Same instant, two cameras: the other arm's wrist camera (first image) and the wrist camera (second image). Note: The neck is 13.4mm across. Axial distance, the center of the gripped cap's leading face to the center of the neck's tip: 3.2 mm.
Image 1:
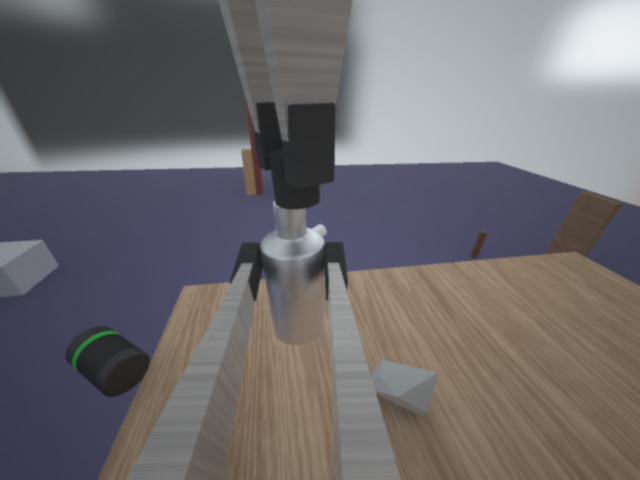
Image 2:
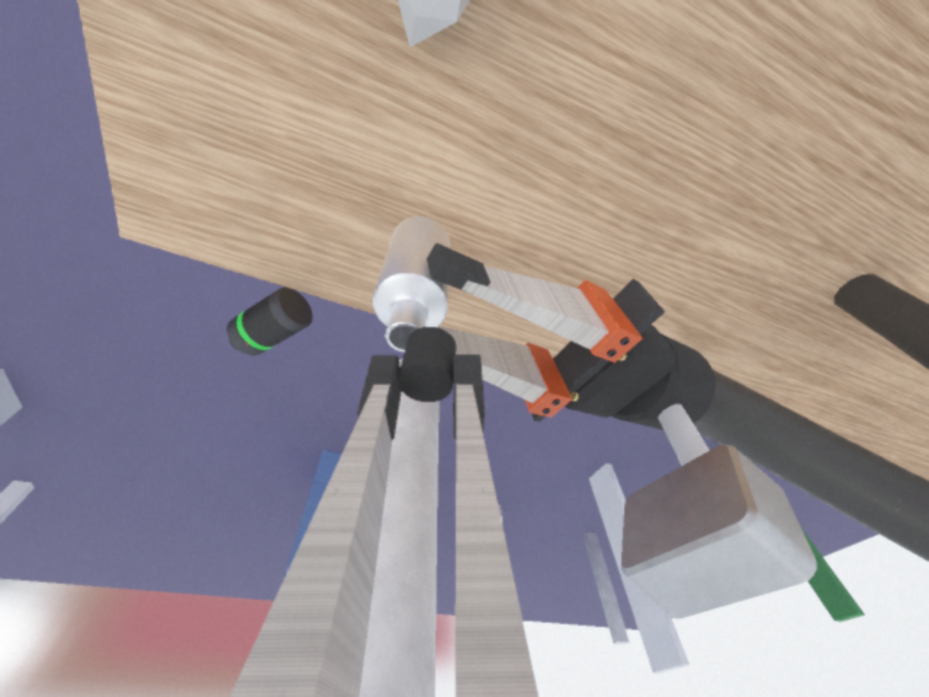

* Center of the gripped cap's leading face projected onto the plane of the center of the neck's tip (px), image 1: (298, 209)
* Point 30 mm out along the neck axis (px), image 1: (282, 122)
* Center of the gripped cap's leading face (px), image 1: (297, 201)
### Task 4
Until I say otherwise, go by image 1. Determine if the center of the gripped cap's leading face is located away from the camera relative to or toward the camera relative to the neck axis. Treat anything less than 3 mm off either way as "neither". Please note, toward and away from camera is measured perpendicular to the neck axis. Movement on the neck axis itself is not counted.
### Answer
Toward
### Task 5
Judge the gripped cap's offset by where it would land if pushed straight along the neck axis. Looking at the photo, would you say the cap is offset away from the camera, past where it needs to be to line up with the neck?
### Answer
No
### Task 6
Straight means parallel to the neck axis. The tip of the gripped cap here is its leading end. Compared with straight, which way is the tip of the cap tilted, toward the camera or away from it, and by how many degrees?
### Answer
Toward the camera, 3°
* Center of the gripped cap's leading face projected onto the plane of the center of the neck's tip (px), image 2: (432, 339)
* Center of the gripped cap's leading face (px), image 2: (431, 345)
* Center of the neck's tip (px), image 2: (404, 338)
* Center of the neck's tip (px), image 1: (289, 201)
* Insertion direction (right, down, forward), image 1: [0.02, 0.86, 0.51]
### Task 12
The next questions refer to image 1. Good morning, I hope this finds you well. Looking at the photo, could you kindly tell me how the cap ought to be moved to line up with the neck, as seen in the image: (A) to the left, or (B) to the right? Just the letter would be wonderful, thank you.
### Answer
A
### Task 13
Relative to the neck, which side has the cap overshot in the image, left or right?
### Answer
Right
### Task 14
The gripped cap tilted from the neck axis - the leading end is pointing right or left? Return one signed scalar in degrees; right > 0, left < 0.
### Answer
1
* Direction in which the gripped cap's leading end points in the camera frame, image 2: [0.04, -0.66, 0.75]
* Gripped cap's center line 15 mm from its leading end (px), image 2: (426, 376)
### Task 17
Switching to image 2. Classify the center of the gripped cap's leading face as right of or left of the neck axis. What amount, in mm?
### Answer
Right, 9 mm
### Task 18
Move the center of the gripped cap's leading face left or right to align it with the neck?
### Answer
Left
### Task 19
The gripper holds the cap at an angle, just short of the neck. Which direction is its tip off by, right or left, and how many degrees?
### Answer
Right, 3 degrees
